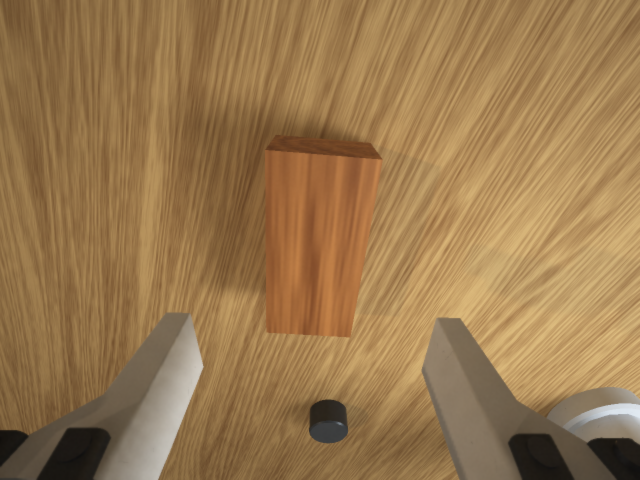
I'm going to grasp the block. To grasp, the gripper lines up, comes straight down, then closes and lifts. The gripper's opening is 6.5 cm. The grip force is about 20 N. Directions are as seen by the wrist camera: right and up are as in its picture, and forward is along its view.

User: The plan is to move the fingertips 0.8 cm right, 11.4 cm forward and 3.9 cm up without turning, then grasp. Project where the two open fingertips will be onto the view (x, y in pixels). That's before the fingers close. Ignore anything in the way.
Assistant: [280, 223] and [378, 225]

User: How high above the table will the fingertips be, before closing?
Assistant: 1.1 cm

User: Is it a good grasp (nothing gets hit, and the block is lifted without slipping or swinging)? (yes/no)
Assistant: no

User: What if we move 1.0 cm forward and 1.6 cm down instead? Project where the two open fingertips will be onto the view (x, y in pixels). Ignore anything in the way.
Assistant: [210, 382] and [416, 385]

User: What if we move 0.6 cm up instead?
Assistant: [197, 320] and [428, 325]
